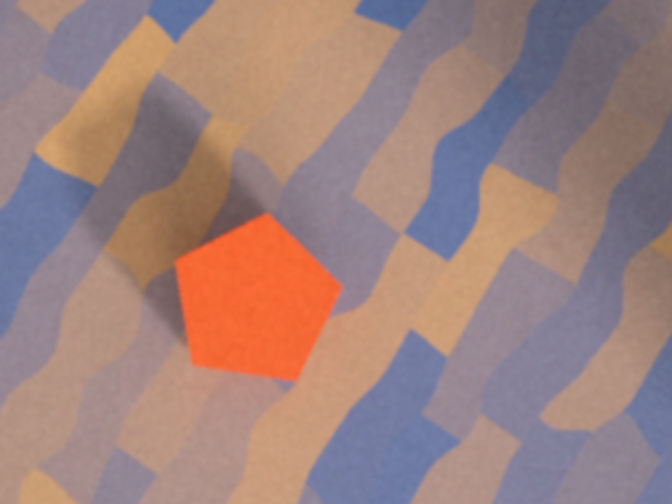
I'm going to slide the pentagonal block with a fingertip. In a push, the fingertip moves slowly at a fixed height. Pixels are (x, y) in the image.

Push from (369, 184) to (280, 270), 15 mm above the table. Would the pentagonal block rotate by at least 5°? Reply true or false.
false
